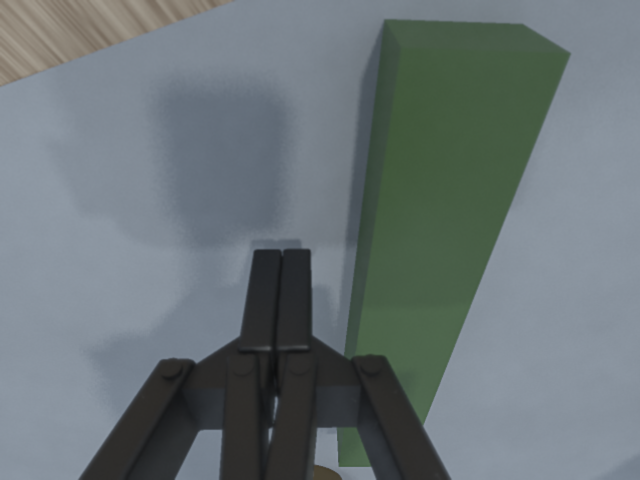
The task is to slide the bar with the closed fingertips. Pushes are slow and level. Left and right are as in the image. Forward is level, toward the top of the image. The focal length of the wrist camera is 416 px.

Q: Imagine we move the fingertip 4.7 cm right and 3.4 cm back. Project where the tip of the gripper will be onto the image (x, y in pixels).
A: (420, 342)

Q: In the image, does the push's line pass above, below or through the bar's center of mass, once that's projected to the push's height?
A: Through it

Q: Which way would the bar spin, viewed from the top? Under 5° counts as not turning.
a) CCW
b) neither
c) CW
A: b

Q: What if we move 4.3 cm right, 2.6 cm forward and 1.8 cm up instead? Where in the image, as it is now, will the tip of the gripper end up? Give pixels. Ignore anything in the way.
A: (463, 245)

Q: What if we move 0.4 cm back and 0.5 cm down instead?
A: (285, 272)

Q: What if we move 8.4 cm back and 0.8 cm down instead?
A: (295, 397)

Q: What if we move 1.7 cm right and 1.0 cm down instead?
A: (338, 252)
